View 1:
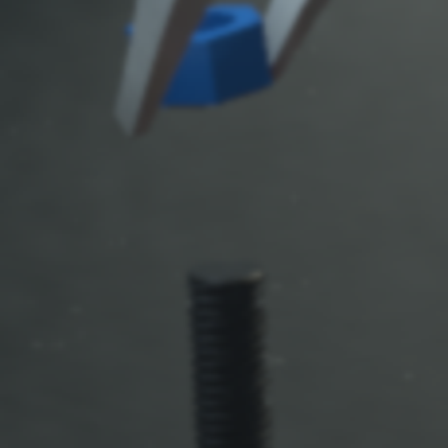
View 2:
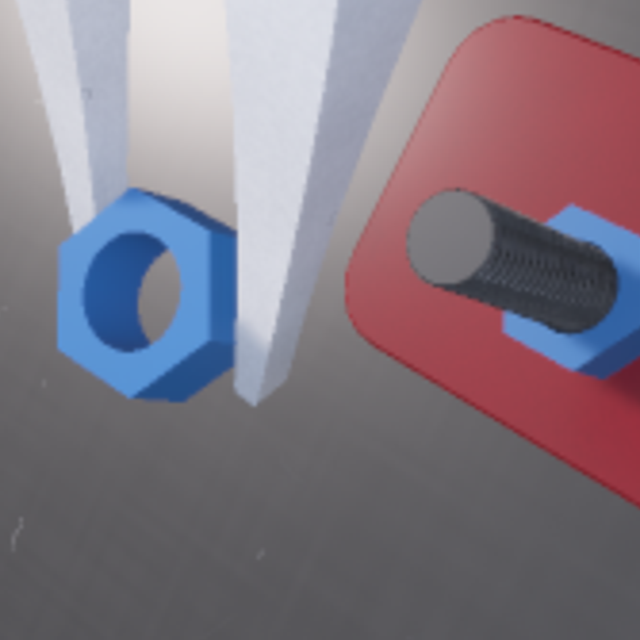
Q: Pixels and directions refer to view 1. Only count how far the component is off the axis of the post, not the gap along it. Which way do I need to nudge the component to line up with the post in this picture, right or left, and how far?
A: Right, 2 mm
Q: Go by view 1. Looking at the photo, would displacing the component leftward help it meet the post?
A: No
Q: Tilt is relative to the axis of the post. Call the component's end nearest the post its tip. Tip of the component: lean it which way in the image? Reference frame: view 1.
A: Left
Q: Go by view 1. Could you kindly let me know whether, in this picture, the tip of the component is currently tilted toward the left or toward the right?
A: The tip is tilted toward the right.
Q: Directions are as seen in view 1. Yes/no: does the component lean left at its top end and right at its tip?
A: yes
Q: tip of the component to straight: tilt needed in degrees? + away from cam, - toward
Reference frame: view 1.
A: -2.7°
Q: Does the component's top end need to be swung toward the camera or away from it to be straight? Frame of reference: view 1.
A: The top end needs to be swung away from the camera.
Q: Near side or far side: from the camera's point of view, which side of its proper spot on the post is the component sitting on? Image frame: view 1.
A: Far side
